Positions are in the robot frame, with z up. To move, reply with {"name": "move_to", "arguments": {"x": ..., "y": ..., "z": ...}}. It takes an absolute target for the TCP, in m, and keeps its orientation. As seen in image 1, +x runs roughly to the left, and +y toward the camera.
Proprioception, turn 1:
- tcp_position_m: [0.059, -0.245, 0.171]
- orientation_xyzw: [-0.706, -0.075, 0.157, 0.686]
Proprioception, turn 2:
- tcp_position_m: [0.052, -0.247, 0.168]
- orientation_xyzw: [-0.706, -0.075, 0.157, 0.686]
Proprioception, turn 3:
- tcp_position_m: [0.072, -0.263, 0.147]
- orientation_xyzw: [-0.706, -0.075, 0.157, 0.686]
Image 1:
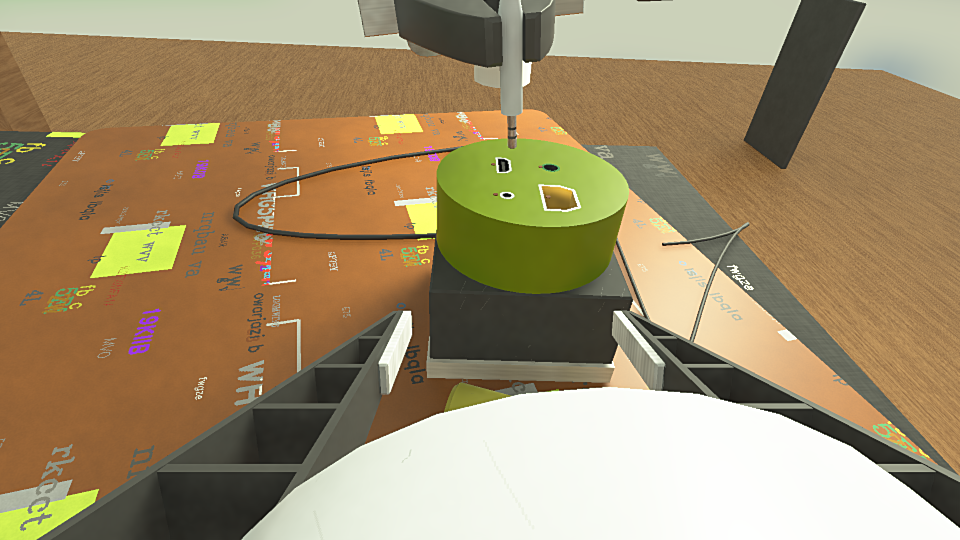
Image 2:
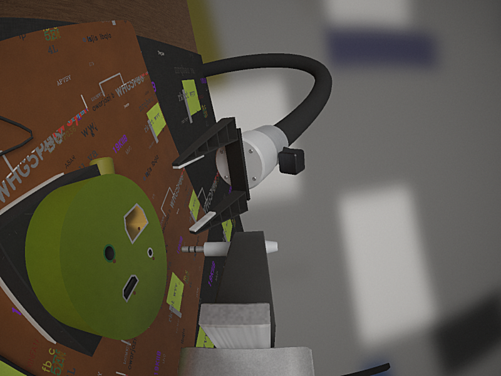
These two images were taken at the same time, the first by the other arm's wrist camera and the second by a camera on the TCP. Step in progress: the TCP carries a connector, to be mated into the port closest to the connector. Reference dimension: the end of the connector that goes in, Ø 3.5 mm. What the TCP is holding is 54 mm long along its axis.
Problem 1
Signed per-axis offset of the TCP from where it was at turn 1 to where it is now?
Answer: [0.013, -0.018, -0.024]
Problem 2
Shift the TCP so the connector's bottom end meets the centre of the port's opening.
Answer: {"name": "move_to", "arguments": {"x": 0.072, "y": -0.264, "z": 0.126}}
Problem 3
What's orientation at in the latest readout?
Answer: [-0.706, -0.075, 0.157, 0.686]
